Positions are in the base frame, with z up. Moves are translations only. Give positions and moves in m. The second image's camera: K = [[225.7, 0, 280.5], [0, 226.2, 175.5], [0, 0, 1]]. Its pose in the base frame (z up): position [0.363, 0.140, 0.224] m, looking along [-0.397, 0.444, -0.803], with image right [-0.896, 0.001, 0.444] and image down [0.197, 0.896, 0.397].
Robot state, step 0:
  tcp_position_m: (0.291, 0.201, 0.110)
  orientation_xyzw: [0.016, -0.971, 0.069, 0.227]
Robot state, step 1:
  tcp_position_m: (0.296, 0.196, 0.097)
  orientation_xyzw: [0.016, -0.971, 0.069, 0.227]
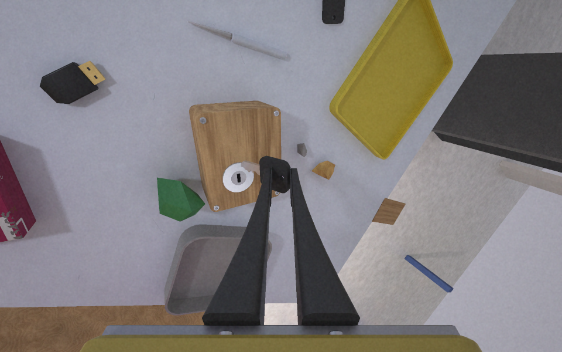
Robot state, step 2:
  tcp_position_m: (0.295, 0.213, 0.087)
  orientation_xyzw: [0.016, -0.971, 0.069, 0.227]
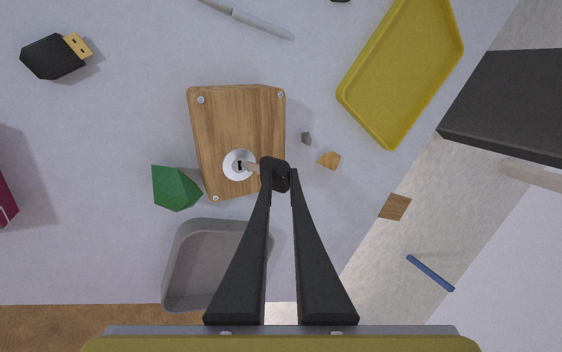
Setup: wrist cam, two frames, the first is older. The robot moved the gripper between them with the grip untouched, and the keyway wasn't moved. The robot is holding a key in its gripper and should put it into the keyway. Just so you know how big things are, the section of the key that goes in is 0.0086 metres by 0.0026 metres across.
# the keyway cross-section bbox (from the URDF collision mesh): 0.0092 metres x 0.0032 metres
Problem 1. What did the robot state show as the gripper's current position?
(0.295, 0.213, 0.087)

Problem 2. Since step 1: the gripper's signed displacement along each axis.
(-0.001, 0.017, -0.010)

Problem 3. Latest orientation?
[0.016, -0.971, 0.069, 0.227]

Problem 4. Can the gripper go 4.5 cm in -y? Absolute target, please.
(0.295, 0.168, 0.087)

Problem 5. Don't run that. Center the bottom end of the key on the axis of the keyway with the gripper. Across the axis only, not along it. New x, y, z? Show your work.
Now at (0.295, 0.213, 0.087)
Move by (0.000, 0.004, 0.000)
x: 0.295 + 0.000 = 0.295
y: 0.213 + 0.004 = 0.217
z: 0.087 + 0.000 = 0.087
Answer: (0.295, 0.217, 0.087)
